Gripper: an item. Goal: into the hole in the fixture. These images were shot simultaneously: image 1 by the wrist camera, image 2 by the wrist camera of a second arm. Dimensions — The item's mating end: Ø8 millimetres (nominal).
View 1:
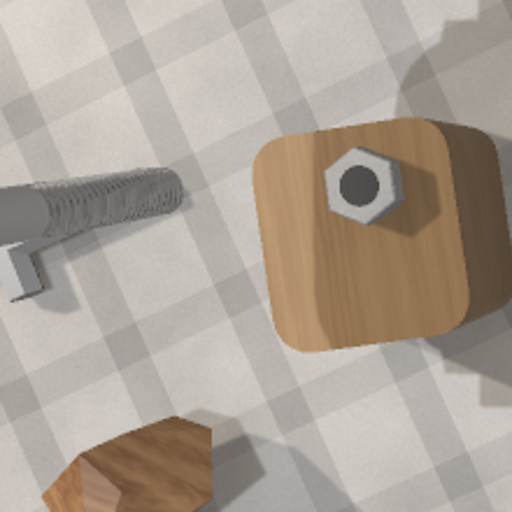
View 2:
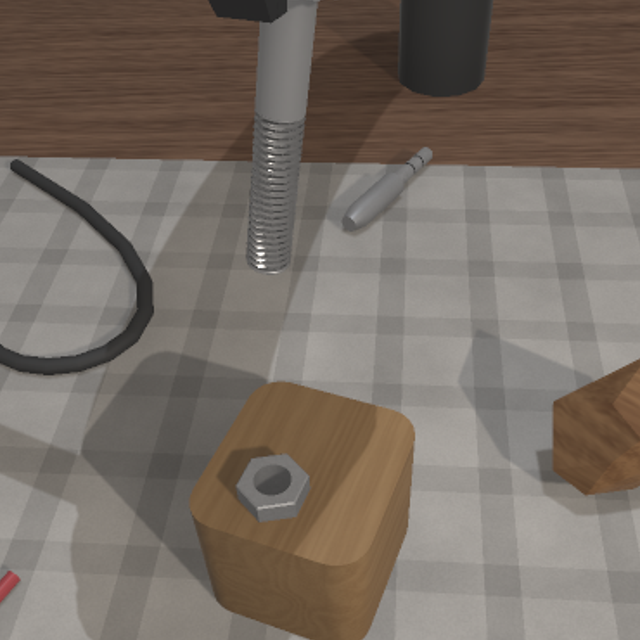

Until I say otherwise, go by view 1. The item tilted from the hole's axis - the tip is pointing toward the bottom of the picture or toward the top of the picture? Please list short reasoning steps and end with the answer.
Tip at x=164, y=190
30 mm back along its center line: x=14, y=214
If it were straight, that would be at x=36, y=191
The difference has a component of 22.6 px toward the bottom of the picture
At about 7.37 px/mm, that's 22.6 / 7.37 = 3.1 mm
Its back end leans asin(3.1 / 30) = 6° that way, so its tip points toward the top of the picture
=> Up

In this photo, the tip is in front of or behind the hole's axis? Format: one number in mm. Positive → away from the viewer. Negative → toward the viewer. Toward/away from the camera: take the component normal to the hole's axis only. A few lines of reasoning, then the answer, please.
View 1: tip at x=164, y=190, hole at x=359, y=186
View 2: tip at x=268, y=262, hole at x=272, y=479
Let g be the gap along the axis, d the offset away from view 1's camera, and s the offset downward in view 1
s ≈ 0.5 mm
In view 1 it looks 30.4 mm out along the axis: 0.38 g + 0.93 d = 30.4
In view 2 it looks 38.3 mm out along the axis: 0.6 g - 0.49 d + 0.63 s = 38.3
Solving: g = 67.5 mm, d = 5.1 mm
=> 5.1

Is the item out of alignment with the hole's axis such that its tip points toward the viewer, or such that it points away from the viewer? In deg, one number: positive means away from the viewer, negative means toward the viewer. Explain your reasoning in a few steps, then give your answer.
Tip at x=164, y=190
30 mm back along its center line: x=14, y=214
If it were straight, that would be at x=36, y=191
The difference has a component of 24.3 px away from the viewer
At about 6.97 px/mm, that's 24.3 / 6.97 = 3.5 mm
Its back end leans asin(3.5 / 30) = 7° that way, so its tip points toward the viewer
=> -7

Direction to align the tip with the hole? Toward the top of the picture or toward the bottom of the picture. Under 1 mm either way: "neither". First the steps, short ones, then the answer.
Tip at x=164, y=190, hole at x=359, y=186
Gap along the axis ≈ 67.4 mm
Pushed straight in, it lands at x=336, y=188
Its miss has a component of 2.1 px toward the bottom of the picture
Scale that way ≈ 4.44 px/mm
Offset = 2.1 / 4.44 = 0.5 mm
=> neither
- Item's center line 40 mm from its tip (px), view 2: x=286, y=32
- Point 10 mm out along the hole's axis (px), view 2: x=268, y=454
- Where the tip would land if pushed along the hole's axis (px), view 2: x=292, y=486
